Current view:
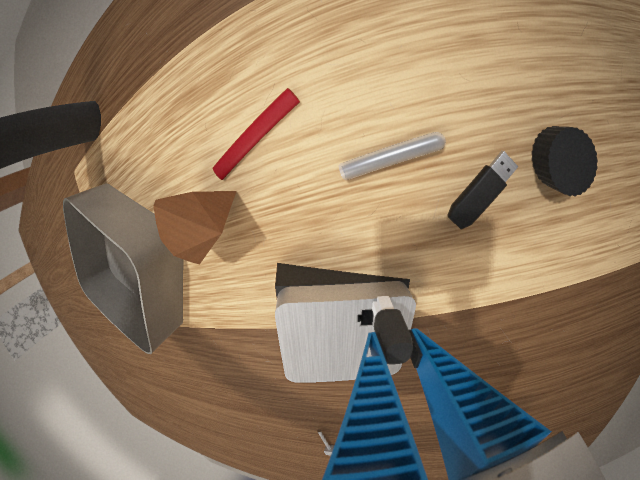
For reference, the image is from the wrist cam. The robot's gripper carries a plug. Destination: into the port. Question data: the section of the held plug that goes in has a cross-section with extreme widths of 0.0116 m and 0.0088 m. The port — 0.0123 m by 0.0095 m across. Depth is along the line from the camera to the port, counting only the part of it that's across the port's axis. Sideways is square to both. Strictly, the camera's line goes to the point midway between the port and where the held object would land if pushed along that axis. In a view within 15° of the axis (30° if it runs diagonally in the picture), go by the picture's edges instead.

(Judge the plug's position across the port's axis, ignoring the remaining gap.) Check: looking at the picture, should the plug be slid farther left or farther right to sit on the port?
Farther left
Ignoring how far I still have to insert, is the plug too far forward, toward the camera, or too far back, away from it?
It's too far forward.
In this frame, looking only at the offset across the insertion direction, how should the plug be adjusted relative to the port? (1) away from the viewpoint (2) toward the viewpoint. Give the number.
1
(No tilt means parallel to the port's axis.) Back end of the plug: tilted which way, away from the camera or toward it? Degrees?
Toward the camera, 3°
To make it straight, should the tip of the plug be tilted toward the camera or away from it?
The tip should be tilted 3° toward the camera.
